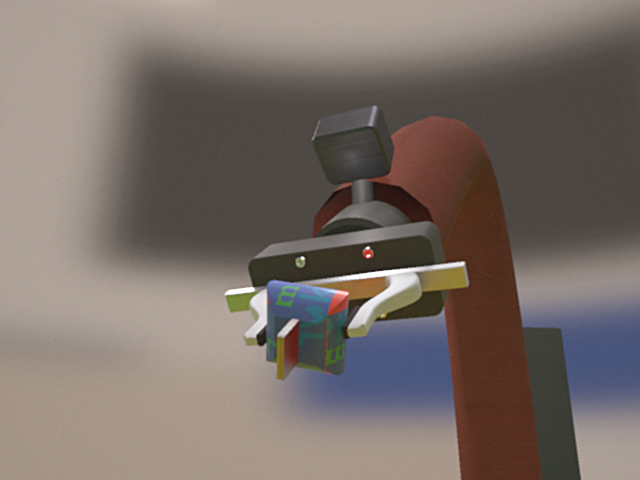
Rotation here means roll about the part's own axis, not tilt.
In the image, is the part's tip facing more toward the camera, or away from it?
Toward

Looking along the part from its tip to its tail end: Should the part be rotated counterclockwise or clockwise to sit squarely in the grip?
Counterclockwise

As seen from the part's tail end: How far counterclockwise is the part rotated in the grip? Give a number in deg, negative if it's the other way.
15.6

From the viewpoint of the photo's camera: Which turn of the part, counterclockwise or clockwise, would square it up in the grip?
Counterclockwise

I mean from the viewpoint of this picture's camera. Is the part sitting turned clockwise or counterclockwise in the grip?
Clockwise
